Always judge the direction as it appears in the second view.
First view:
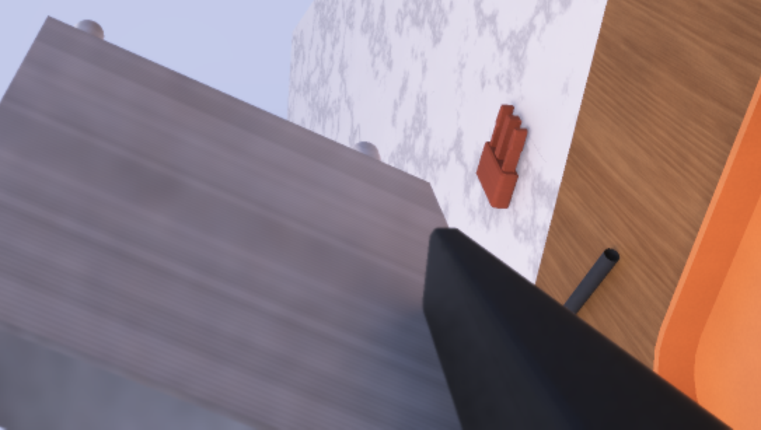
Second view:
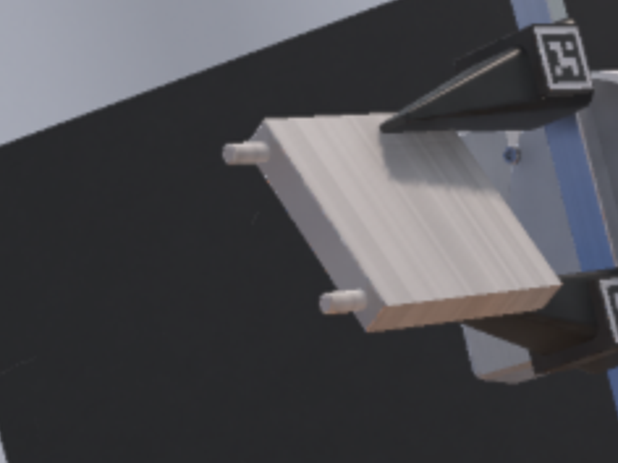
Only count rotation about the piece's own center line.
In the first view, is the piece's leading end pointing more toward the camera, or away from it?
Away
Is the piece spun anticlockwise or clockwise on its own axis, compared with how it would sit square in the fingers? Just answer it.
Anticlockwise
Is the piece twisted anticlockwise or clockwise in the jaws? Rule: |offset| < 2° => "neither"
Anticlockwise
